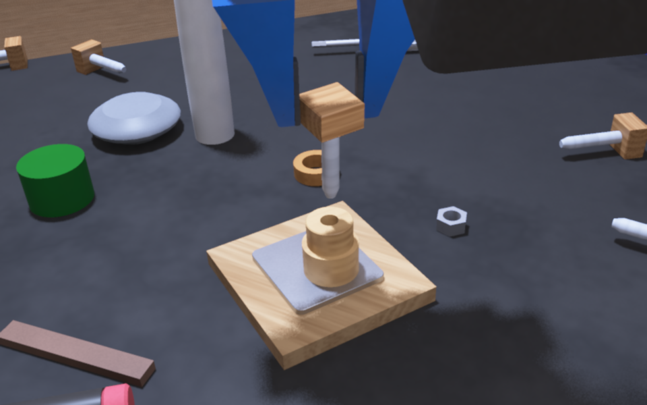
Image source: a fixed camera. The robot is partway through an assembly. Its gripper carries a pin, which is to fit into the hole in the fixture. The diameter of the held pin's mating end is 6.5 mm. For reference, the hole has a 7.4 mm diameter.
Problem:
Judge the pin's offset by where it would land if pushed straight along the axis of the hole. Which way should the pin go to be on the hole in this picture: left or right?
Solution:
left
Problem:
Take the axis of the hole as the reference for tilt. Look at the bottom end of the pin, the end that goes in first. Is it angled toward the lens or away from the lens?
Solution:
away
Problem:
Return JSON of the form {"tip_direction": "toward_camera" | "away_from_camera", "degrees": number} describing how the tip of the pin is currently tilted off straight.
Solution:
{"tip_direction": "away_from_camera", "degrees": 4.2}
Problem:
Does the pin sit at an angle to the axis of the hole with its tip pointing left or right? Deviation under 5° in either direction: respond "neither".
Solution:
neither
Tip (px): x=330, y=195
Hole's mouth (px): x=329, y=220
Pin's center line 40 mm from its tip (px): x=329, y=105
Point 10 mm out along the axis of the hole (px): x=328, y=199
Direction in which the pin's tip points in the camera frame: [0.01, 0.78, 0.63]
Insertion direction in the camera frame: [0.04, 0.82, 0.57]
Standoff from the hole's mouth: 10.9 mm
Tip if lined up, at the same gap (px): x=328, y=197
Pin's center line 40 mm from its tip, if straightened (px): x=327, y=101
